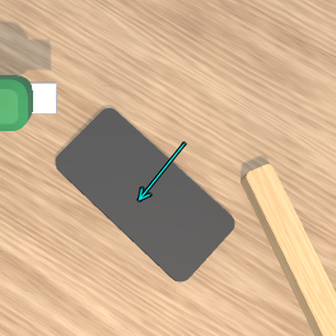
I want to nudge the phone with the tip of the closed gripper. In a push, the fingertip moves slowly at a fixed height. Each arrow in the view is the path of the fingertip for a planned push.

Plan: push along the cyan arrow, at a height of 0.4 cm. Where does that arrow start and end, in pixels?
From [184, 143] to [139, 199]

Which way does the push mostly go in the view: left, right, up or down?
down

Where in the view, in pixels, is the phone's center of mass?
[143, 193]

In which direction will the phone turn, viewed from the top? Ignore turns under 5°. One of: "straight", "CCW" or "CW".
straight
